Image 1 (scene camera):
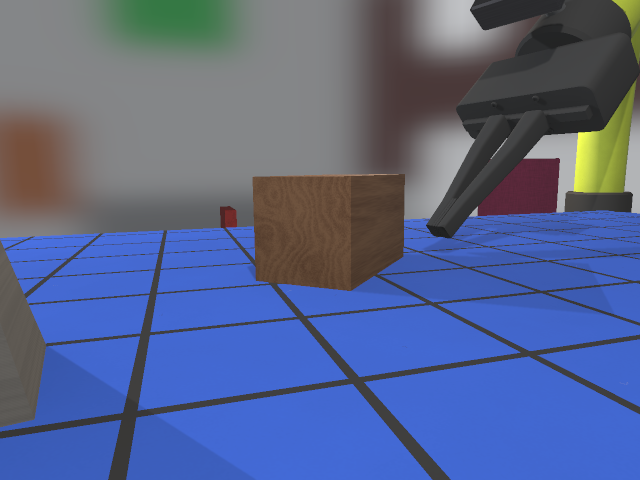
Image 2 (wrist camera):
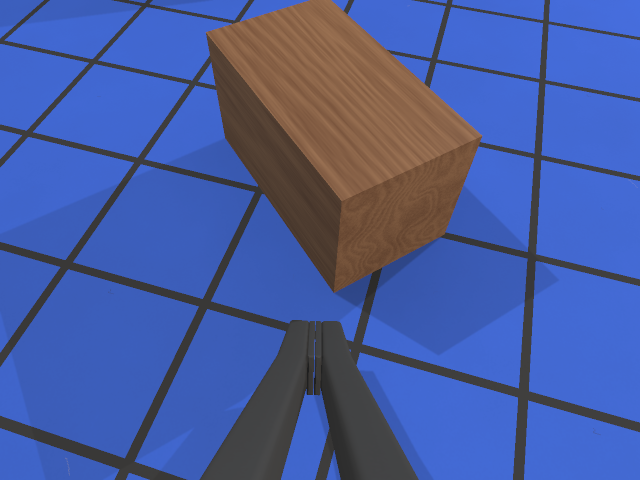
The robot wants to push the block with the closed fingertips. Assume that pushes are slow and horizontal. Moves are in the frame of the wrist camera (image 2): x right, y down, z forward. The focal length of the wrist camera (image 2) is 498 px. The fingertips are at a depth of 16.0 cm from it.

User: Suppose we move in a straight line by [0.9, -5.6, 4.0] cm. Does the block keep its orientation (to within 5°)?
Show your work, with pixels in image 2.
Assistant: The push goes from [315, 337] to [338, 177].
In image 2, it goes mostly up.
The center of mass is at [329, 137]. Projected to the push's height, it's at [328, 158].
The push's line passes right of the center of mass.
Pushing up, right of the center of mass, turns it counterclockwise.
Answer: No
